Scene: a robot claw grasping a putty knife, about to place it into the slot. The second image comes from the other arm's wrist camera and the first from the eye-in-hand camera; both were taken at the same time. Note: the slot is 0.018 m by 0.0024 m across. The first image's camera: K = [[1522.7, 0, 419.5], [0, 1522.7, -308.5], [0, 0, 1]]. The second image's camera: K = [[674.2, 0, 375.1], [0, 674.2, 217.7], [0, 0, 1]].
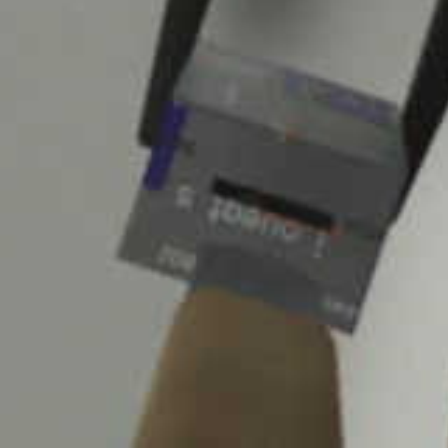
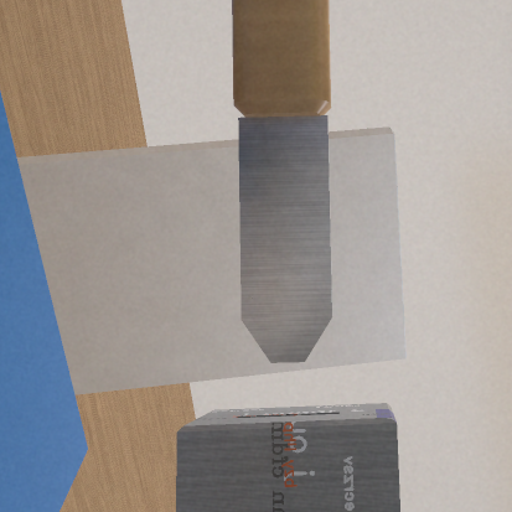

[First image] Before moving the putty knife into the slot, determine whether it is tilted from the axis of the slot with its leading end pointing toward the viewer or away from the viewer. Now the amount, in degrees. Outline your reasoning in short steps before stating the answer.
If it were straight, the putty knife would be seen about 19° from end-on
It's seen about 12° from end-on
Its rear end leans 19 - 12 = 7° toward the viewer, so its leading end points away from the viewer
Answer: away, 7 degrees
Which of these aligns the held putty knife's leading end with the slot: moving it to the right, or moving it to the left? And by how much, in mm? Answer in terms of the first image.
right, 0.4 mm
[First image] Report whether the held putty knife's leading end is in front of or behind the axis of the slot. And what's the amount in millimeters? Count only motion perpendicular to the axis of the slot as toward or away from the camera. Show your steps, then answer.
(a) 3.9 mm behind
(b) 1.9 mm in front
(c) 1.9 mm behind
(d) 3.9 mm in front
The first image: leading end at (262, 254), slot at (273, 205)
The second image: leading end at (287, 362), slot at (288, 415)
Let g be the gap along the axis, d the offset away from the first image's camera, and s the offset to the right in the first image
s ≈ -0.4 mm
In the first image it looks 6.4 mm out along the axis: 0.3 g + 0.96 d = 6.4
In the second image it looks 9.3 mm out along the axis: 0.99 g + 0.11 d - 0.01 s = 9.3
Solving: g = 9.0 mm, d = 3.9 mm
Answer: a
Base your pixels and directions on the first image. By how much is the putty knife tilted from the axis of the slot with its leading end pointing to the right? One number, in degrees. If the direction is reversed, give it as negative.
-1
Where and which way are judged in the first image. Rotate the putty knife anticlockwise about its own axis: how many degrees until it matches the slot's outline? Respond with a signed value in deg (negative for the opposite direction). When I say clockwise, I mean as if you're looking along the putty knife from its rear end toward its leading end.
1
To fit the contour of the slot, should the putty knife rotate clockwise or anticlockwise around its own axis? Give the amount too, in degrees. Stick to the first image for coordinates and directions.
anticlockwise, 1 degree
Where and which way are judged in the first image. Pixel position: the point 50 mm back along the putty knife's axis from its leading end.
(248, 365)
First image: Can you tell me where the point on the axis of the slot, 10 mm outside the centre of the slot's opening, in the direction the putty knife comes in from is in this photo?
(269, 228)
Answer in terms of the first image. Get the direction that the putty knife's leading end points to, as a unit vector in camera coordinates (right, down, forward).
[-0.07, 0.14, 0.99]
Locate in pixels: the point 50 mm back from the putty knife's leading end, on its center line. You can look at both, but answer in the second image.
(282, 93)
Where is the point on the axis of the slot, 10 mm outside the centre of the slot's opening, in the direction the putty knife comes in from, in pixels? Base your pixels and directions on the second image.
(287, 357)
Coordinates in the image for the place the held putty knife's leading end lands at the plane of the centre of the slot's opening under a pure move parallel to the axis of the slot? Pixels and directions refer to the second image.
(288, 412)
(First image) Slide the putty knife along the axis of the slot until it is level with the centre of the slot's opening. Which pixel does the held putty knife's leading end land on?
(266, 232)
